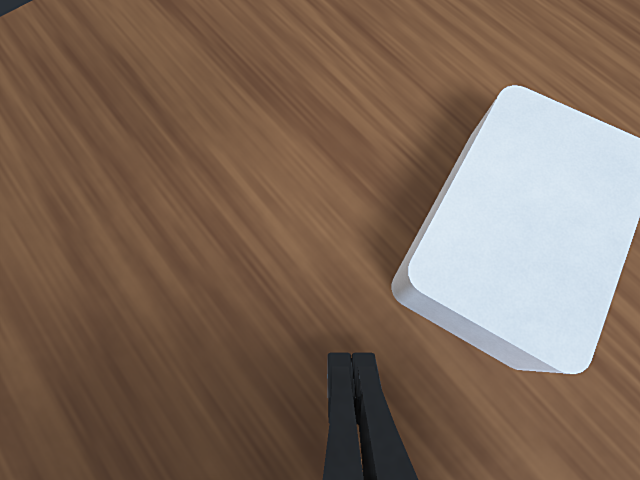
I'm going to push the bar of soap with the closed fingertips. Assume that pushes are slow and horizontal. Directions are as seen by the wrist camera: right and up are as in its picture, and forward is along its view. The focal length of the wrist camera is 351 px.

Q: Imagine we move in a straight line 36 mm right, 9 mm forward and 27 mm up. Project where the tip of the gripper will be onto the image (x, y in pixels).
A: (456, 276)

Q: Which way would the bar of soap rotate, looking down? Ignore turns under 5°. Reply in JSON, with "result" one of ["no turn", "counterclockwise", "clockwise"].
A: {"result": "no turn"}
